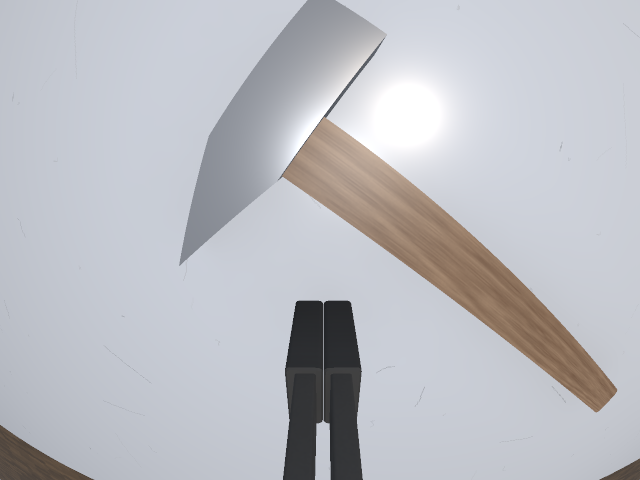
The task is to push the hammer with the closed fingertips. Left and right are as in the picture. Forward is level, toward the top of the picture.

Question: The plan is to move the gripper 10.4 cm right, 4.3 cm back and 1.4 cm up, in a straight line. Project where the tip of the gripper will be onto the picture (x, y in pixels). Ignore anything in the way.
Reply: (546, 402)

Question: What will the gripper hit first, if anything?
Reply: Nothing

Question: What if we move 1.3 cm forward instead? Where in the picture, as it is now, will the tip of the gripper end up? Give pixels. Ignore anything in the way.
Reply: (323, 295)

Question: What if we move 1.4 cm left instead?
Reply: (283, 326)
